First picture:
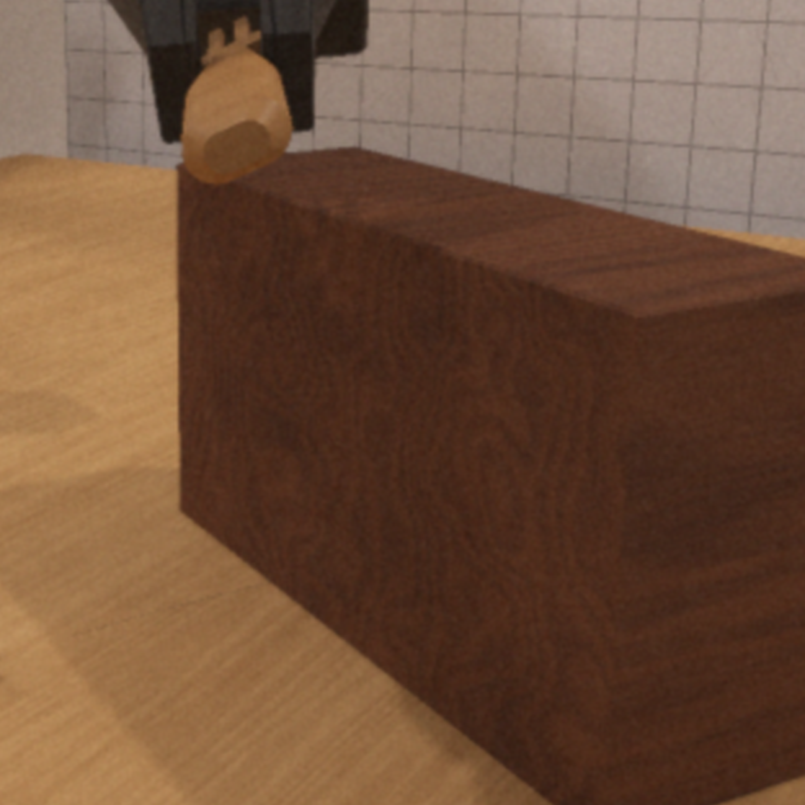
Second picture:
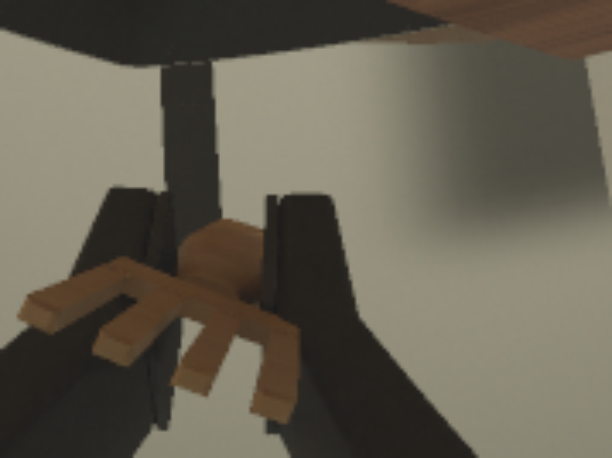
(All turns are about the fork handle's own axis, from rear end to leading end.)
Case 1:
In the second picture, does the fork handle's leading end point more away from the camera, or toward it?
away
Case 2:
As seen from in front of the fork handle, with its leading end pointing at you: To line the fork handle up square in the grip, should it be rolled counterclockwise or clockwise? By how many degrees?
clockwise, 20°
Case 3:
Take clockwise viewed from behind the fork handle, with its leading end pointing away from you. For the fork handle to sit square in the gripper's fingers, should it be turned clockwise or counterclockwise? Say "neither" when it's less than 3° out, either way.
counterclockwise
